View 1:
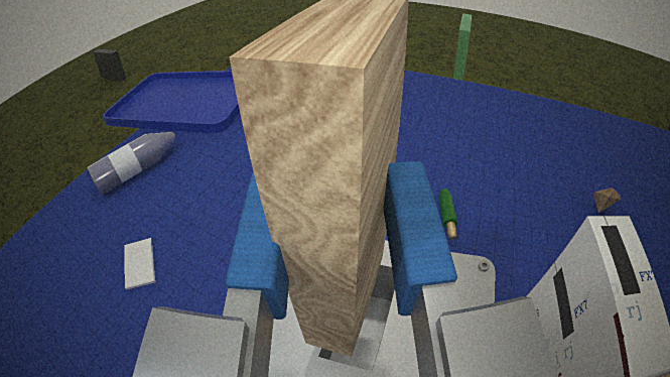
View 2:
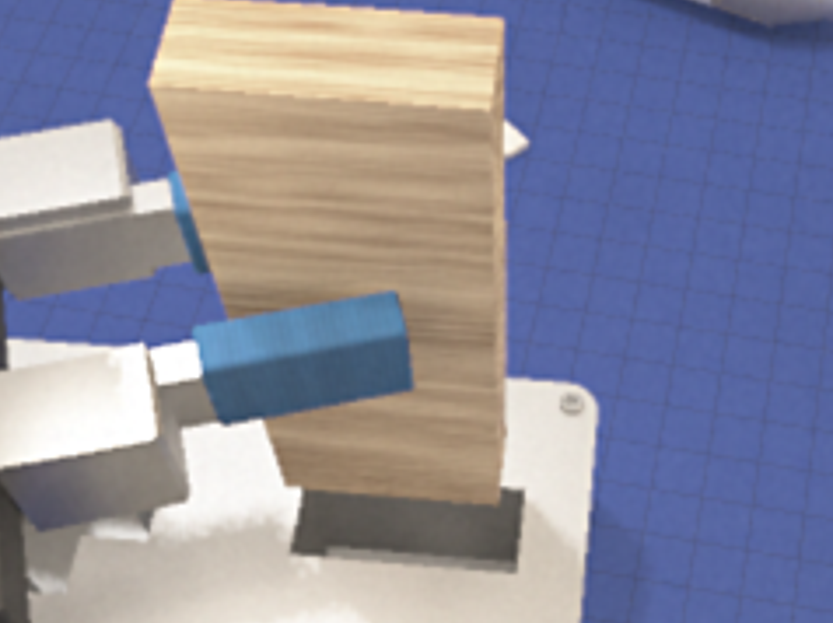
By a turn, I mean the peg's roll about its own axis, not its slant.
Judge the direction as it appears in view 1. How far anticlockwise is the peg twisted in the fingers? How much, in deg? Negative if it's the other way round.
-18.7
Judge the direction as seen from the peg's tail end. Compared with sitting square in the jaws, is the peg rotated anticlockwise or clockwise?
Clockwise
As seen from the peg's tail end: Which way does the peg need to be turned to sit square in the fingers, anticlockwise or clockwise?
Anticlockwise
